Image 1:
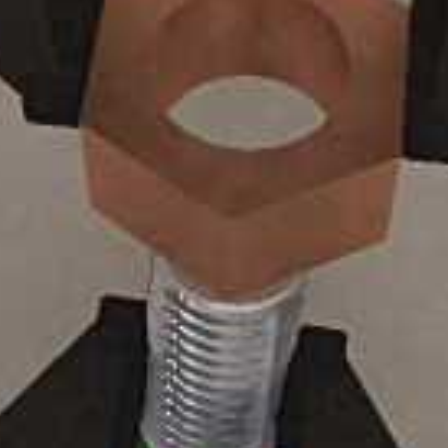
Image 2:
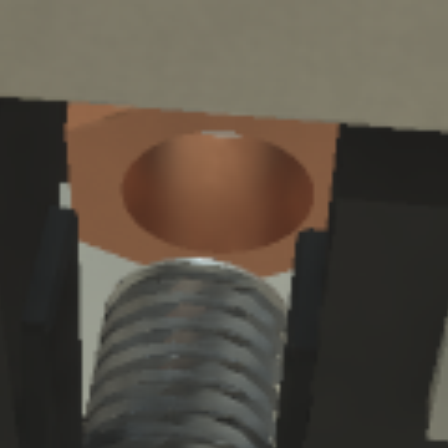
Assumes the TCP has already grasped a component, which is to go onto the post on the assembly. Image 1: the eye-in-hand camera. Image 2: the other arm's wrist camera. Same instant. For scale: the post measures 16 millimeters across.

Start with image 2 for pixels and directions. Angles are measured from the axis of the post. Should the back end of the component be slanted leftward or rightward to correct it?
It should be slanted rightward.
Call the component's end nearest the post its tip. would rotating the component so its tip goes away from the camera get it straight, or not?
no
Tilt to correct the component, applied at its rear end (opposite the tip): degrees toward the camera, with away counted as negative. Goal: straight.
-5.4°
